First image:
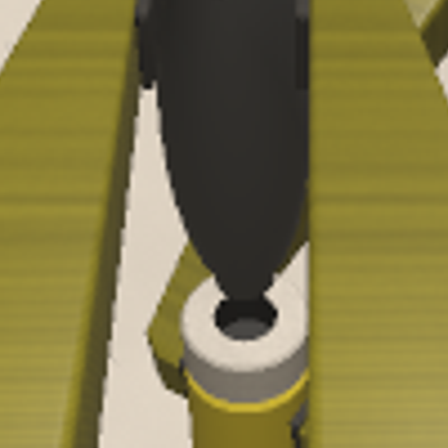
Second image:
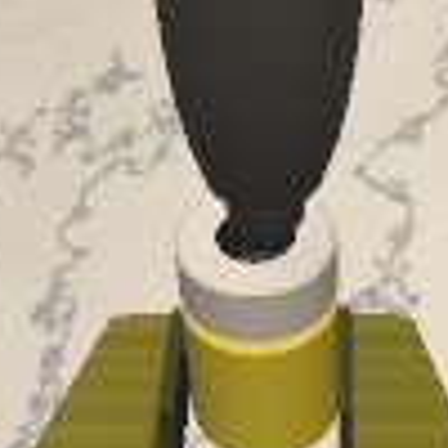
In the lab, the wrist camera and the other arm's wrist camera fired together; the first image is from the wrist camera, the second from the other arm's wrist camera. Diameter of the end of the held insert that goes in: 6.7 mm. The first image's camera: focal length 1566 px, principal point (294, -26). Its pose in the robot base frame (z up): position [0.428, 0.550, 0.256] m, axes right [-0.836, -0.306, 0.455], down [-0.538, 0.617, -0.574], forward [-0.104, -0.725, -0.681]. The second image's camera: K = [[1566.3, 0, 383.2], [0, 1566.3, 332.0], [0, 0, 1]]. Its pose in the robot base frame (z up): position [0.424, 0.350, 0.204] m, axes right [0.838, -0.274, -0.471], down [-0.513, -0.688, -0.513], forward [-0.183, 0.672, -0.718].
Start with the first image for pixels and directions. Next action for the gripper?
Swing the held insert's rear end 2.0 degrees nearer to the camera, pivoting on its tip. Move the held insert 2 mm nearer to the camera. Then push it straight in.

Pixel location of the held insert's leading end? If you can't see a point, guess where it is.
(244, 278)

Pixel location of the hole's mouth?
(245, 315)

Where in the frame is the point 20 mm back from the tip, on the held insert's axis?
(237, 143)

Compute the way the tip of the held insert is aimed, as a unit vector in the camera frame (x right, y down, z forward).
[0.02, 0.80, 0.60]

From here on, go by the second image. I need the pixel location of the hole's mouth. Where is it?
(255, 235)

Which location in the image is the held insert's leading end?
(265, 215)

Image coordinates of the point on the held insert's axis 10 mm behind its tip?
(262, 125)

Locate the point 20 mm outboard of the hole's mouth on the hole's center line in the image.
(243, 48)

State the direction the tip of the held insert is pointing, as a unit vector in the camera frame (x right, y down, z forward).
[-0.04, 0.67, 0.75]

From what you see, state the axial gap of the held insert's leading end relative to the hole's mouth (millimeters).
4 mm

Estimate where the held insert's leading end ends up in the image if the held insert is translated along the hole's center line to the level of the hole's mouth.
(267, 248)

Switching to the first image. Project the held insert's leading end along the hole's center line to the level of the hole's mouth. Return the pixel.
(246, 301)

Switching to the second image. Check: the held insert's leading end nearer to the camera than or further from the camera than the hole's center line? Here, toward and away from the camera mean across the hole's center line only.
Nearer

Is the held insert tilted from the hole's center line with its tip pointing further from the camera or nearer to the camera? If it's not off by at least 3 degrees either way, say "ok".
ok
